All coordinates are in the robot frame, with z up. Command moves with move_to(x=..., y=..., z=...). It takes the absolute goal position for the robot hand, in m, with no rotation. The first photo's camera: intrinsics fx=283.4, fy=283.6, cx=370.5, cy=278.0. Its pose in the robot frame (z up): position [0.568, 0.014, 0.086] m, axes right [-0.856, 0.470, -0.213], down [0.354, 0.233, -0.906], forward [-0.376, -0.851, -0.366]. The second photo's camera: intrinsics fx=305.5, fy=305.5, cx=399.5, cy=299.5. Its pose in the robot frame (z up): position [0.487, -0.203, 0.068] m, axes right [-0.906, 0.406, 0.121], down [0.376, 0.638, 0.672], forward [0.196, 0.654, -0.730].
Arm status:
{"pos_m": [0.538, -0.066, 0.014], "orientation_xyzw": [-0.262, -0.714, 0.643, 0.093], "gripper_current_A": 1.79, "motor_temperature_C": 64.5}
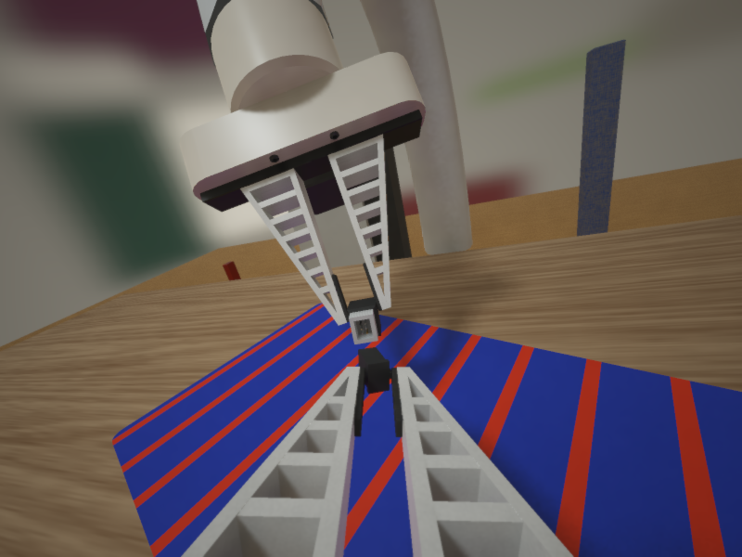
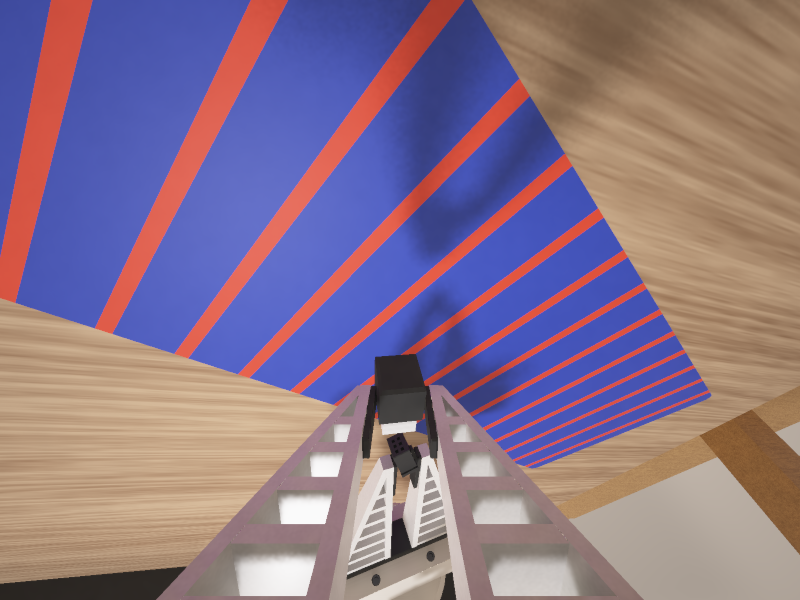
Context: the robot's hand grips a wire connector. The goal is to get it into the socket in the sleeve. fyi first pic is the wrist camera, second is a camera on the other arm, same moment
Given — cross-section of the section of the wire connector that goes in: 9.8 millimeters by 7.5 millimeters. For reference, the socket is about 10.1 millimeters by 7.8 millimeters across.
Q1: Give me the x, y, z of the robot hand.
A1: [0.538, -0.066, 0.014]
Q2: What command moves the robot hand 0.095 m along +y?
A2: move_to(x=0.538, y=0.029, z=0.014)
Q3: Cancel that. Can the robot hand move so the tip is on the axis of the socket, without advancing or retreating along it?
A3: move_to(x=0.540, y=-0.067, z=0.017)
